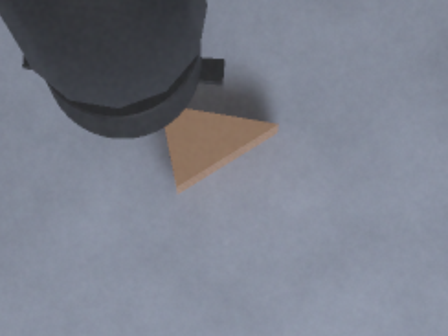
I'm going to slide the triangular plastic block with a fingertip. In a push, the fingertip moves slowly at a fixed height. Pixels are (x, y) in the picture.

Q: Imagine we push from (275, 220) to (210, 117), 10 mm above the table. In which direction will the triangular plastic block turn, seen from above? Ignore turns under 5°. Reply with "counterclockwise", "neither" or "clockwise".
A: counterclockwise
